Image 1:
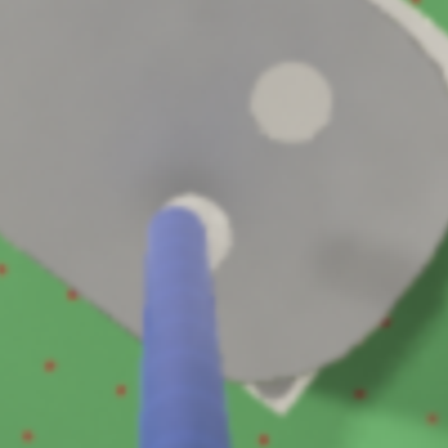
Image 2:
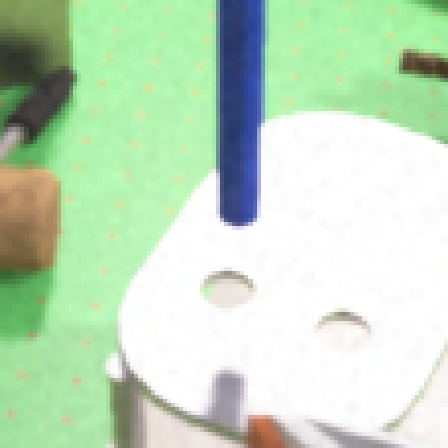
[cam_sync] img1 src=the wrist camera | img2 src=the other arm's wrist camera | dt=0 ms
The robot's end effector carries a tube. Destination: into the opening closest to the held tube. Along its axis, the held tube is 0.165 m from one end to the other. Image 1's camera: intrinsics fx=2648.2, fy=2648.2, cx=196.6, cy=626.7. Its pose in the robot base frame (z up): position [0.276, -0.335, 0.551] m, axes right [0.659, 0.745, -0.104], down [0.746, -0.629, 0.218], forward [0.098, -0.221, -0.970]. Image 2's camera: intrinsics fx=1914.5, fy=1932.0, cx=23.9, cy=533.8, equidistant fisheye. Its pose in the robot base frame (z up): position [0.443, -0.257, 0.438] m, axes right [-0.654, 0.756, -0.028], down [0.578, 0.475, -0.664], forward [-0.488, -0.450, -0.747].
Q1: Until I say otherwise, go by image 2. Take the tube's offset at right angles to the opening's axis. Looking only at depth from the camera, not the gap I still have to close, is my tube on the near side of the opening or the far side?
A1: It's on the far side.
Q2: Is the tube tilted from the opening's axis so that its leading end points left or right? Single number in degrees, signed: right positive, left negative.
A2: -1
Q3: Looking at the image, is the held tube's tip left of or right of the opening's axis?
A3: Right
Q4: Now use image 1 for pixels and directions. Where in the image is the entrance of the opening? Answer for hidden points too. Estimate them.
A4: (190, 235)
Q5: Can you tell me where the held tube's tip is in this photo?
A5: (177, 235)
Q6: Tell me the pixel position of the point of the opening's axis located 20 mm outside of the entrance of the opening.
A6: (185, 262)
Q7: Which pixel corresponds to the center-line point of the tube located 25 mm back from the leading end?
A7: (178, 271)
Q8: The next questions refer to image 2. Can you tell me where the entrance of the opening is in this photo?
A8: (227, 289)
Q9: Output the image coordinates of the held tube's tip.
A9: (238, 213)
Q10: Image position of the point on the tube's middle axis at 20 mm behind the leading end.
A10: (240, 107)
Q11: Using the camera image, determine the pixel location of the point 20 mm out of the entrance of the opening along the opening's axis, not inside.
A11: (226, 187)
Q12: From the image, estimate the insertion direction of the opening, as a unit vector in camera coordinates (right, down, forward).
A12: [0.08, 0.59, 0.80]
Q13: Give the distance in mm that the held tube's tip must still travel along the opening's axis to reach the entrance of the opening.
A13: 13.7 mm
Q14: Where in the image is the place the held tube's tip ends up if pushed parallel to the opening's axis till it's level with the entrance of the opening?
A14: (238, 282)
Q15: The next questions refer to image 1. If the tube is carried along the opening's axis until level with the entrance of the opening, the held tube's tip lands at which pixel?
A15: (180, 218)
